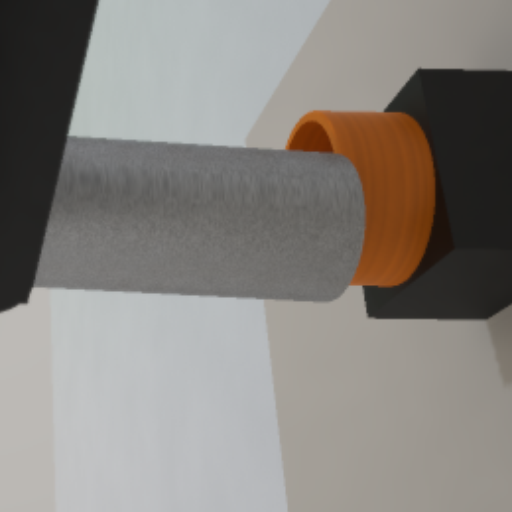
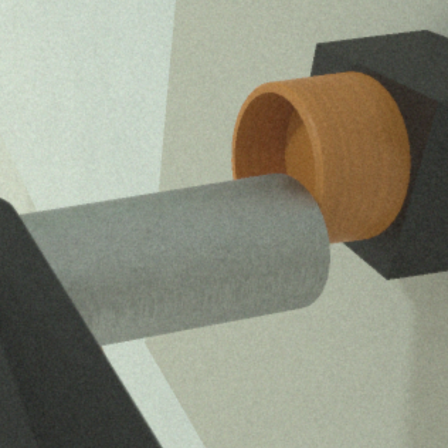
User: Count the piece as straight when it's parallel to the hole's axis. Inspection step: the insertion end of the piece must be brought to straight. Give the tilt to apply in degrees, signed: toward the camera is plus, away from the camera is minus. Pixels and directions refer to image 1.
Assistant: 3°
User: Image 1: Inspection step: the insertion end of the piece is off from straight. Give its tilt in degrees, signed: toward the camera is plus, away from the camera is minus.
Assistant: -3°
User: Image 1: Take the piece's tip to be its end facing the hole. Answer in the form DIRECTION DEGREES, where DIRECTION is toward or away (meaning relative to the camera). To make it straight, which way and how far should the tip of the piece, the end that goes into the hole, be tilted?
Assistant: toward 3
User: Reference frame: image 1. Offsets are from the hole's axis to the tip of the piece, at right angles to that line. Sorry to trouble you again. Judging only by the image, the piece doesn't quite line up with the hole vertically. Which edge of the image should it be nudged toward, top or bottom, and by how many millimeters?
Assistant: Top, 5 mm
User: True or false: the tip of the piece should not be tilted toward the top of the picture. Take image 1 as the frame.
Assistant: False
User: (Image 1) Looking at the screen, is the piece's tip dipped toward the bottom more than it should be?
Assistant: Yes
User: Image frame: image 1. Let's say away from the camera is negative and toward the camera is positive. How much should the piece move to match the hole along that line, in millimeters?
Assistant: -14 mm
